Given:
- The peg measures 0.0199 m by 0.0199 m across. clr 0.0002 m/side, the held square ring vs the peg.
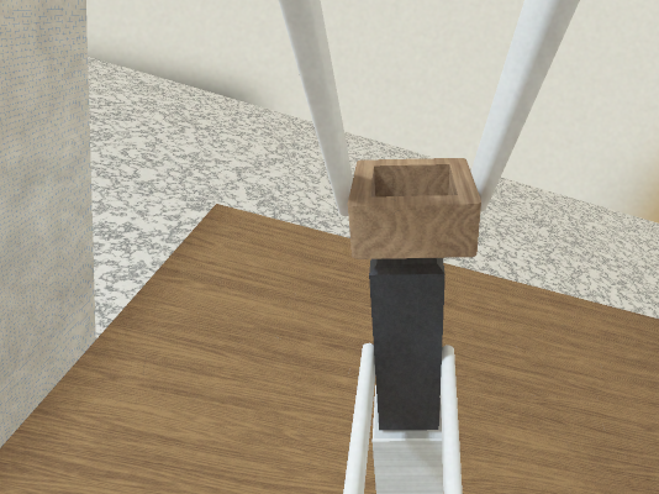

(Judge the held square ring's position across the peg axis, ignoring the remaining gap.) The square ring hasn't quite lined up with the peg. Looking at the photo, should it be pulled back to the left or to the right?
It should be pulled back to the left.
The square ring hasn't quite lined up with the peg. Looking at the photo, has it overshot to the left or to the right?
It has overshot to the right.
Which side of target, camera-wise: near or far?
Near.
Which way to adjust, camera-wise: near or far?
Far.
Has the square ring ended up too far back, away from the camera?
No
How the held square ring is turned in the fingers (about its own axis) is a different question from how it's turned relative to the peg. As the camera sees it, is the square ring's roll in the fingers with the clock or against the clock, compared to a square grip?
with the clock
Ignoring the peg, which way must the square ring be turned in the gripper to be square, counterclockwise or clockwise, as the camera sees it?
It must be turned counterclockwise in the gripper.
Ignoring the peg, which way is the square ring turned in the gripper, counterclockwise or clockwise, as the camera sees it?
It's turned clockwise in the gripper.
